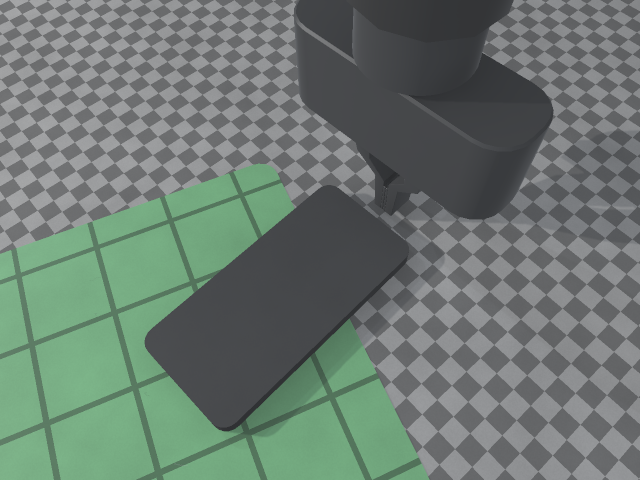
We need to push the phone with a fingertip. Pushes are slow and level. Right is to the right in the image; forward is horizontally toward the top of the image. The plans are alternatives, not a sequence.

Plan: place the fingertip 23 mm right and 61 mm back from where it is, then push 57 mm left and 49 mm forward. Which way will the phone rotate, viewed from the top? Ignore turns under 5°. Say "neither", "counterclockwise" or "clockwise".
counterclockwise

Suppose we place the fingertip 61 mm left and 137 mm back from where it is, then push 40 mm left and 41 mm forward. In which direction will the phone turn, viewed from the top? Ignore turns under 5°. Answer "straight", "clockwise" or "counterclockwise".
clockwise

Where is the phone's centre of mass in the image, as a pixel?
(282, 295)
